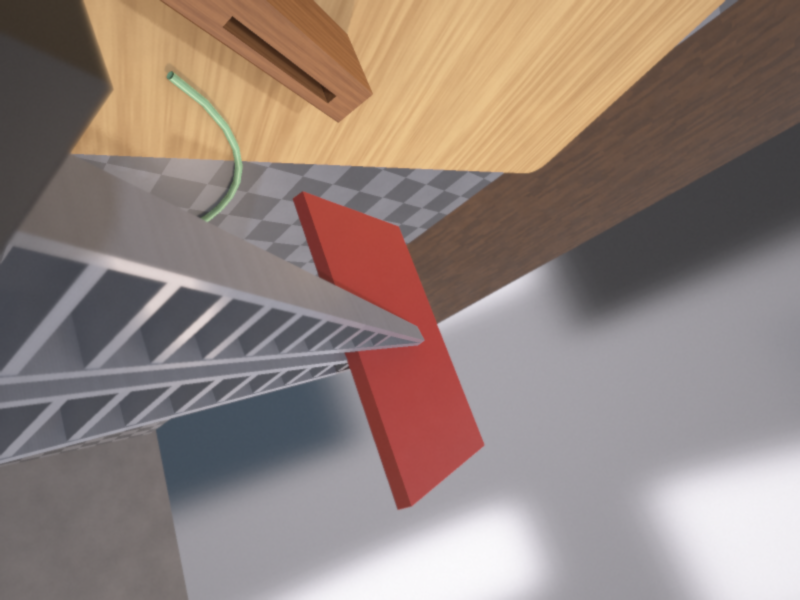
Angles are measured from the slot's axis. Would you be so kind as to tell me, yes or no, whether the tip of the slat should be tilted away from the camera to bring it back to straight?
Yes

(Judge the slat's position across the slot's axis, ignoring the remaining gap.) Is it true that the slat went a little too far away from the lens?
No

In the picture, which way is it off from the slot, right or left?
right

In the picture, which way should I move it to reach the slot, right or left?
left
